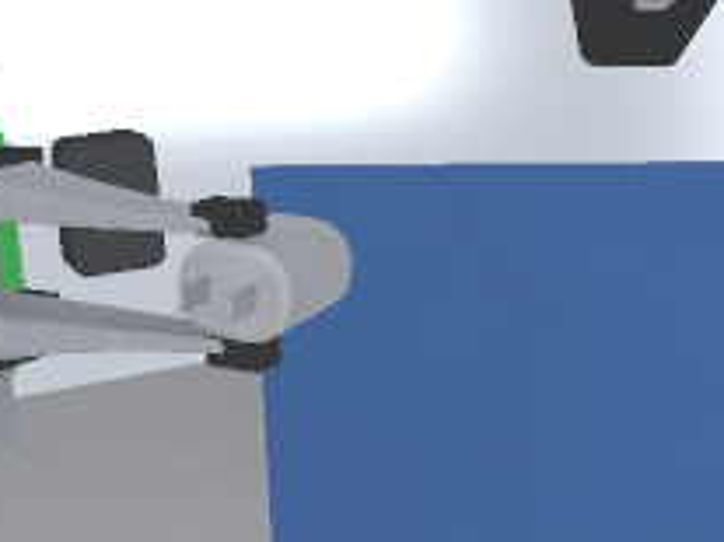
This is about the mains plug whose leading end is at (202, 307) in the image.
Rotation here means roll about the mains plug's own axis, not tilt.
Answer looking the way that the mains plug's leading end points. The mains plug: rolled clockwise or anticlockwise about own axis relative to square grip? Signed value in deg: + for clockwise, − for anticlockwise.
-9
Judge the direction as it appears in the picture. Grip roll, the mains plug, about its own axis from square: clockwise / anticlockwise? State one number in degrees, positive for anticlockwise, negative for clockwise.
-9
